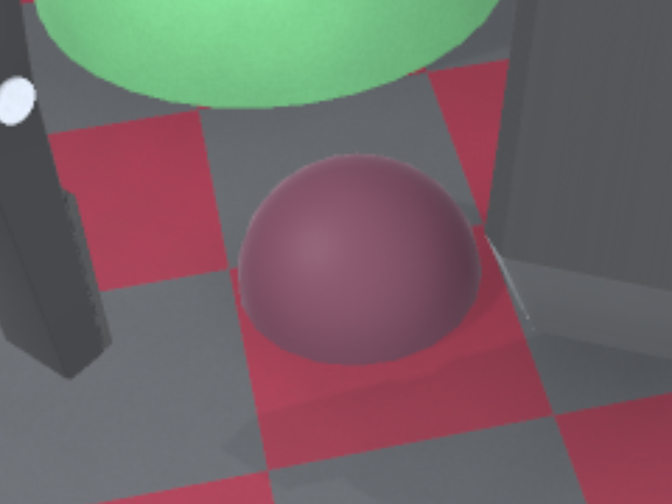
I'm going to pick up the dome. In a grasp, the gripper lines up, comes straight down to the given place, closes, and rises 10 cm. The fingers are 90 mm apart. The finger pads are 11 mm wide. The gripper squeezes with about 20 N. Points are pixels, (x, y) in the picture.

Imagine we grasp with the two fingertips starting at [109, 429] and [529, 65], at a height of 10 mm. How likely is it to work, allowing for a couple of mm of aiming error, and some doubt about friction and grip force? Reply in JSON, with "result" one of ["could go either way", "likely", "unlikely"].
{"result": "could go either way"}
